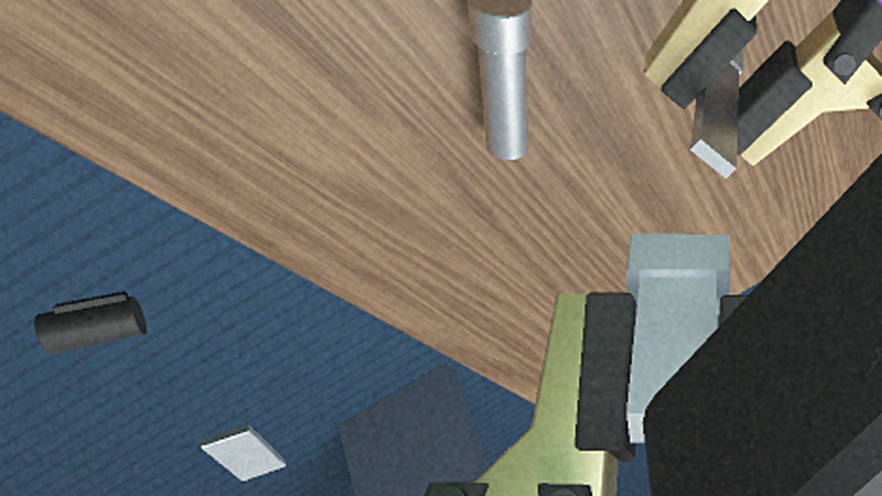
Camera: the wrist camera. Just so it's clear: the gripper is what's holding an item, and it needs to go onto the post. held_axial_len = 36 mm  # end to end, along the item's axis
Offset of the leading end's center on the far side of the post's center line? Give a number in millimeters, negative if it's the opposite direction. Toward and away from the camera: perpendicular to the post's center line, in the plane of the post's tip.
2.3

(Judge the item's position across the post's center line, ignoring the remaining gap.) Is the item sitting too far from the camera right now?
Yes

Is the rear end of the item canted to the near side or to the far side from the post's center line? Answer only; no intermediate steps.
Far side

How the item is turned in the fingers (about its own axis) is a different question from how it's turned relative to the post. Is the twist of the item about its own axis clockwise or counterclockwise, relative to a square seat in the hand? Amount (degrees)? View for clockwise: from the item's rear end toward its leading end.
0 deg

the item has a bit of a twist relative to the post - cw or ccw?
ccw

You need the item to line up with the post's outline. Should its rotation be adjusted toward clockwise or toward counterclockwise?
It should be adjusted toward clockwise.

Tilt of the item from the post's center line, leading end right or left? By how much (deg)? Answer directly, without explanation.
Left, 2 deg

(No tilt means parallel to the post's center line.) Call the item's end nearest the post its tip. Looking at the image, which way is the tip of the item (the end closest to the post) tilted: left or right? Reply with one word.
left
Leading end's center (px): (680, 256)
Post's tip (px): (713, 159)
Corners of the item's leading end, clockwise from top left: (630, 232), (729, 233), (728, 278), (634, 277)
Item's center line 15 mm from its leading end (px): (677, 319)
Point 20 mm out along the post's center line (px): (709, 218)
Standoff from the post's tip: 28.5 mm
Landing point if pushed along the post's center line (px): (690, 167)
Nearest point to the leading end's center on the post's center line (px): (707, 248)
